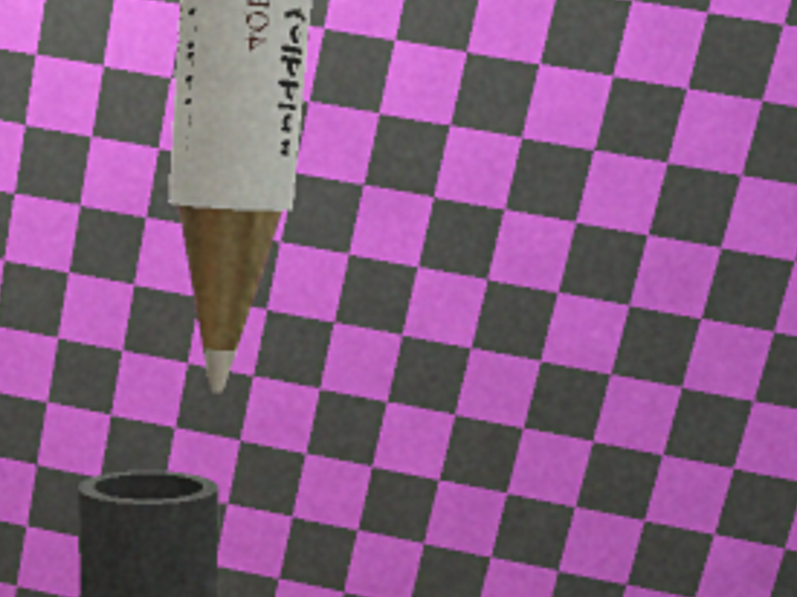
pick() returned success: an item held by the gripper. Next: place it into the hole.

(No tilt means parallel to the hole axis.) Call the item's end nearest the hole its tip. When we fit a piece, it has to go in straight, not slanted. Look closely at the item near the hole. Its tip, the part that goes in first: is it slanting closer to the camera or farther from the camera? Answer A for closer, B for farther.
B
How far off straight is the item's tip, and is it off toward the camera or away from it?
7°, away from the camera
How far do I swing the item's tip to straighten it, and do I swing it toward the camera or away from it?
7°, toward the camera
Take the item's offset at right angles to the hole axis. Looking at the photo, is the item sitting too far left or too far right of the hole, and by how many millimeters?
Too far right, 7.6 mm
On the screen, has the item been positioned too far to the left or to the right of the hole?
It has been positioned too far to the right.
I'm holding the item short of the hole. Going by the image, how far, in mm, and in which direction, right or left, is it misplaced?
7.6 mm, right
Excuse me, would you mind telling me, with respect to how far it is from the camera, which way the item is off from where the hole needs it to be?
Too near the camera
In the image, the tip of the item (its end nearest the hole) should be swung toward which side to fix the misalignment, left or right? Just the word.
right
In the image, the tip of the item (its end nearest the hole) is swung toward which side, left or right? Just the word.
left
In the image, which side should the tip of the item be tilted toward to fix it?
Right
